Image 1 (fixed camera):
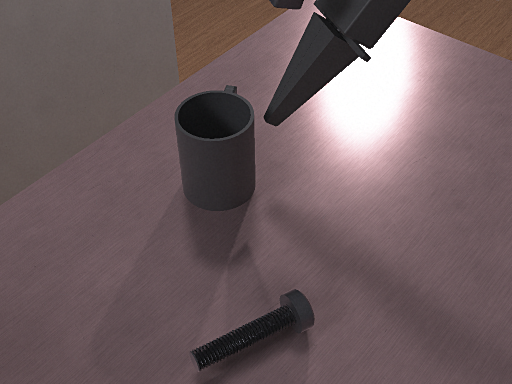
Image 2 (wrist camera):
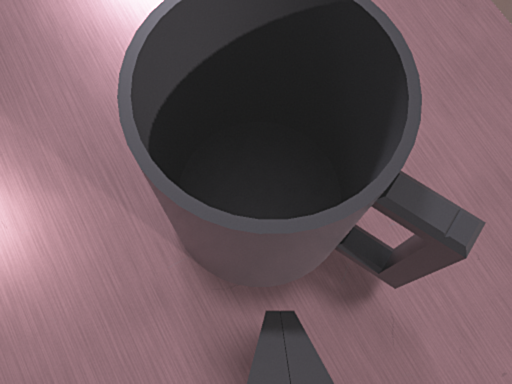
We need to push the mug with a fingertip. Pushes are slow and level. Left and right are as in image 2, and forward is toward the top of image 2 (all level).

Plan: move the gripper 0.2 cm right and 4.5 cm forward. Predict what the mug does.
It slides along with almost no turn.

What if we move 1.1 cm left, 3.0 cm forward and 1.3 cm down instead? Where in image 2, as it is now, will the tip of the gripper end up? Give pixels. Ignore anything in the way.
(242, 240)

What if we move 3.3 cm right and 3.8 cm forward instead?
(382, 207)
